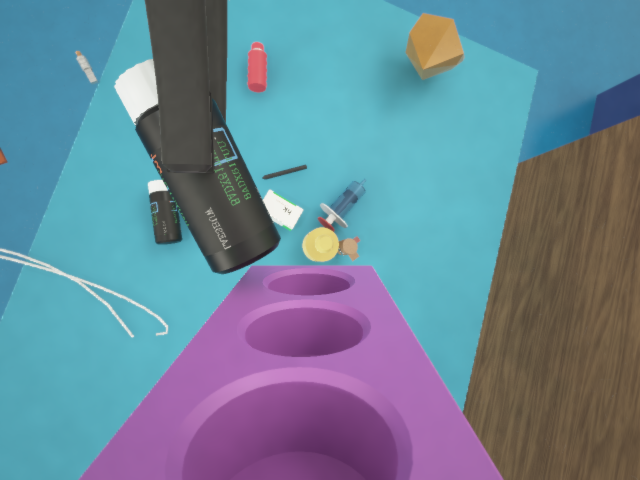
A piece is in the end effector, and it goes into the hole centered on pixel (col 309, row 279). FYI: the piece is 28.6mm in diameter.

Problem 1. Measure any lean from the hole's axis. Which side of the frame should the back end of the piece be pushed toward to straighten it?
Right

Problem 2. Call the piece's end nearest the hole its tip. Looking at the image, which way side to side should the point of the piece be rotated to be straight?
Left

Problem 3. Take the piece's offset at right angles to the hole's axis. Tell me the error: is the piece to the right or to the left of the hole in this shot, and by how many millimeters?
To the left, 23.0 millimeters

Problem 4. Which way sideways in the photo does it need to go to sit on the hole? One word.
right
